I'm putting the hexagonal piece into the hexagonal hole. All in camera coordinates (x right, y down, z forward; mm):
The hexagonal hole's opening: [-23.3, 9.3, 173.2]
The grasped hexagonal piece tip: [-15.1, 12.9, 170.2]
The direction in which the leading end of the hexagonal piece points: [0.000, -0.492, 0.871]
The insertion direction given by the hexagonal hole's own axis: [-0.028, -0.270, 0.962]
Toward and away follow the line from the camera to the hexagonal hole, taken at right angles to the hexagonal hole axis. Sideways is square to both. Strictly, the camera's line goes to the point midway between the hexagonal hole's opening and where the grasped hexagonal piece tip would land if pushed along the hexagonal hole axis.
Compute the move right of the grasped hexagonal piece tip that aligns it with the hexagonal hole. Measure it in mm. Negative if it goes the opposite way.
-8.5
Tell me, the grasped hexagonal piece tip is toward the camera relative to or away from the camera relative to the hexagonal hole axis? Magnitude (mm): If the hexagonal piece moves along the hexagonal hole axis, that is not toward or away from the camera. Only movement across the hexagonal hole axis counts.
away, 0.6 mm
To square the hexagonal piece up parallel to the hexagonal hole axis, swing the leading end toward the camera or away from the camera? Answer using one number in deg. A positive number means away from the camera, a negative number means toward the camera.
14
